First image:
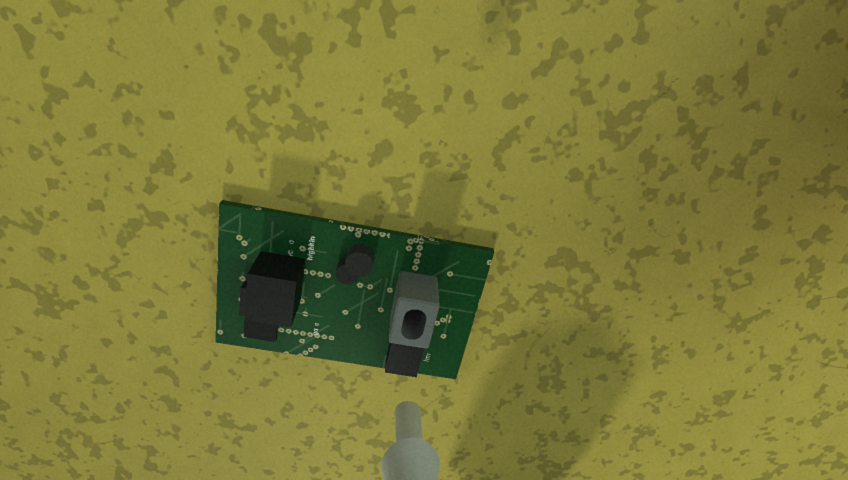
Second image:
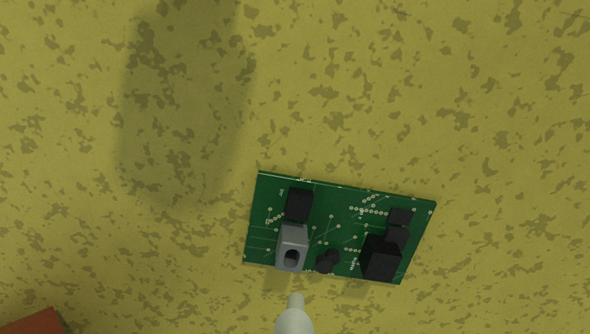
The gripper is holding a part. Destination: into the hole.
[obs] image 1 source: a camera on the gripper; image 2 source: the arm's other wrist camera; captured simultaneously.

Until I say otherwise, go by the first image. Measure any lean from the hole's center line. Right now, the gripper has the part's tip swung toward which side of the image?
Left

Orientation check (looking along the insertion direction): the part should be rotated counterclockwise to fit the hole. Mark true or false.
False

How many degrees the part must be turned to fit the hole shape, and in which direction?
11° clockwise
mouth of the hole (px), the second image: [291, 258]
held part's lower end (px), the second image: [295, 303]
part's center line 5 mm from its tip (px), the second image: [294, 319]
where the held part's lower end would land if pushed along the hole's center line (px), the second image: [294, 249]

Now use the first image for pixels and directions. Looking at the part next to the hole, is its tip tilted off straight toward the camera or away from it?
Its tip is tilted off toward the camera.

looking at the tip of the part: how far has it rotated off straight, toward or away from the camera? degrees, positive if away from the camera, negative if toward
-7°

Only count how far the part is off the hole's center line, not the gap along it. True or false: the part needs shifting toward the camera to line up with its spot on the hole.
True

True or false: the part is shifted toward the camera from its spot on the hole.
False
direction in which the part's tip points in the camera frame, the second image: [0.06, -0.35, 0.93]
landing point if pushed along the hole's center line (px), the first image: [408, 339]
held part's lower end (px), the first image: [407, 414]
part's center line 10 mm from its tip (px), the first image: [410, 472]
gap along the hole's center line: 19 mm
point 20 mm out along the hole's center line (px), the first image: [413, 401]
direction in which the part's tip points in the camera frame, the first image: [-0.06, -0.56, 0.83]
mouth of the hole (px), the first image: [413, 324]

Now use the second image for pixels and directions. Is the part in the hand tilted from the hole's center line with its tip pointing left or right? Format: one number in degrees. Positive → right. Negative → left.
3

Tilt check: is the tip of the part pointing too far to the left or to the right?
right
